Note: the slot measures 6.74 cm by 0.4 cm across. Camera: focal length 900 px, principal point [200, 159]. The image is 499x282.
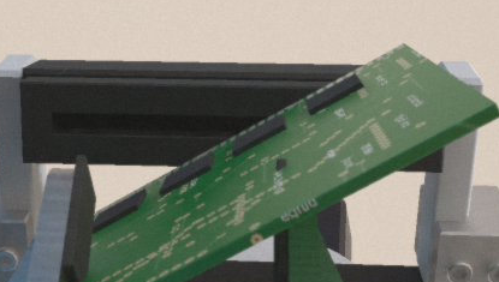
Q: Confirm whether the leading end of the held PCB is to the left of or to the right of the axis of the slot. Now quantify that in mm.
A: right, 3.2 mm

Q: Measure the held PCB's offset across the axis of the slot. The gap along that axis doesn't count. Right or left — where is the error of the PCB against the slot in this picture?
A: Right

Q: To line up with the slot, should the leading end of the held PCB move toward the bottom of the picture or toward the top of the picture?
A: up

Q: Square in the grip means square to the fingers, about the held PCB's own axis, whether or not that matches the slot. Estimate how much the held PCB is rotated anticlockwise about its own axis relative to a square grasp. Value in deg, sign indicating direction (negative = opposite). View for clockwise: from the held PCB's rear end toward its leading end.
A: 30.4

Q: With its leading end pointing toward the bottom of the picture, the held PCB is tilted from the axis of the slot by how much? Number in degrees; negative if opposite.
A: 0.0

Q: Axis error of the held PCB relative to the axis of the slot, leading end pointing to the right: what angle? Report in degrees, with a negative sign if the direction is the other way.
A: 0.6

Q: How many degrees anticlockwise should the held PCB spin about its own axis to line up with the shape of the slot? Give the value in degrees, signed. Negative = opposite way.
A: -30.5

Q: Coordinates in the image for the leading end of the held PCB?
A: [247, 133]

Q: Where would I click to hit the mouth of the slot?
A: [230, 127]

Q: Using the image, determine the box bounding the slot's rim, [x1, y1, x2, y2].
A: [51, 113, 414, 141]

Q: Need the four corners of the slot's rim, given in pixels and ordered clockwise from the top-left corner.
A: [51, 113], [414, 120], [413, 141], [51, 133]

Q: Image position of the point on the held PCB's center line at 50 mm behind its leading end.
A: [238, 206]

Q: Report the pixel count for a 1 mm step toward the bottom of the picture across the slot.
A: 5.3

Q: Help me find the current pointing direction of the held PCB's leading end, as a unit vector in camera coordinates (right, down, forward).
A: [0.07, -0.22, 0.97]

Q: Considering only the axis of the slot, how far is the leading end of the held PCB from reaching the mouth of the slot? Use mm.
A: Can't tell exactly from nearly end-on: probably 0 to 7 mm. A side view would settle it.

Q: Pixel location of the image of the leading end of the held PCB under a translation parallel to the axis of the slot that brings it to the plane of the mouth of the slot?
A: [247, 132]

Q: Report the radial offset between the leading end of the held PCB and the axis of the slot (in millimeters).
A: 3.3 mm
